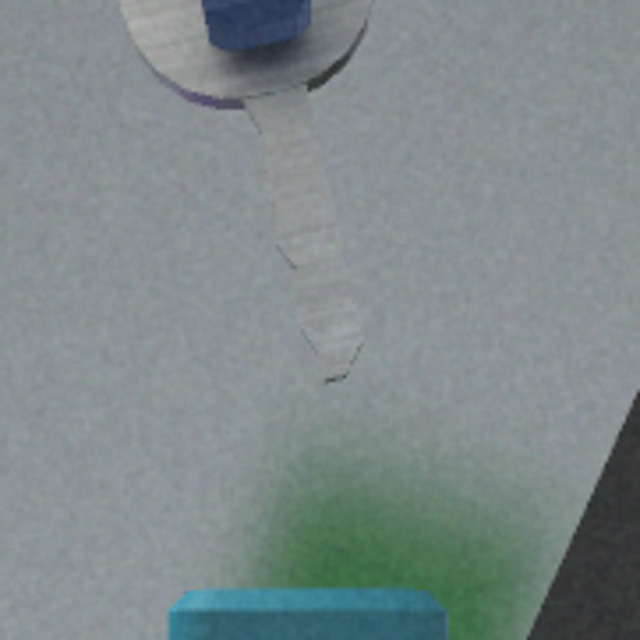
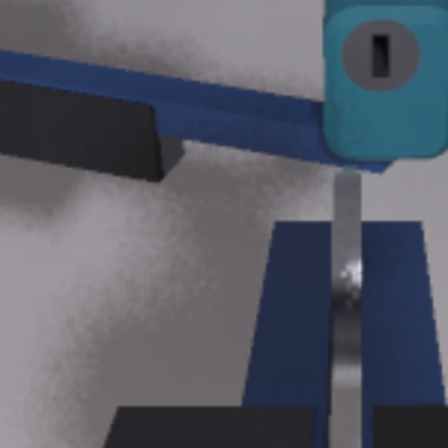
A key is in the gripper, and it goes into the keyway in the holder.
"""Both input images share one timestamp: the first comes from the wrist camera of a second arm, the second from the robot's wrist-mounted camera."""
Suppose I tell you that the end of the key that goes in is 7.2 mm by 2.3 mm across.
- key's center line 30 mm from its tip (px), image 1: (268, 84)
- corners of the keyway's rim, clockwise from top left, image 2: (372, 34), (389, 34), (389, 77), (371, 77)
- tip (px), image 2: (350, 172)
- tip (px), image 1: (334, 379)
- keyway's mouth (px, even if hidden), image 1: (244, 591)
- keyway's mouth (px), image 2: (380, 56)

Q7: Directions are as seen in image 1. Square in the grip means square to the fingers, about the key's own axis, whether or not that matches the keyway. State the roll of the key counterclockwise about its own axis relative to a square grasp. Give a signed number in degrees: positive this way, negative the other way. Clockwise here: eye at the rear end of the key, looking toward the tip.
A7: 0.0
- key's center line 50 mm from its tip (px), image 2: (347, 307)
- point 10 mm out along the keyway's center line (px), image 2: (382, 83)
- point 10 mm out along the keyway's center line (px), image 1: (244, 497)

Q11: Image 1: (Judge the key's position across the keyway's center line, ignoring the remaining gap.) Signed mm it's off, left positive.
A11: -9 mm

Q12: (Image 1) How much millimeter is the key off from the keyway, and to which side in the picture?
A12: 9 mm to the right
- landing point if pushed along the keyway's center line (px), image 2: (348, 107)
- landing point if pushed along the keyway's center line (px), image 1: (334, 590)

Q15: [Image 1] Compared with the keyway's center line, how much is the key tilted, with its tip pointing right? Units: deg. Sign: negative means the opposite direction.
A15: 12.8

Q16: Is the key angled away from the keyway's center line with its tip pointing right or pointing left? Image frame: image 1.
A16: right
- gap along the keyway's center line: 21 mm

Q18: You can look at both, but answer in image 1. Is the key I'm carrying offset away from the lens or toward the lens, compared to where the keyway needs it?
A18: It's offset toward the lens.
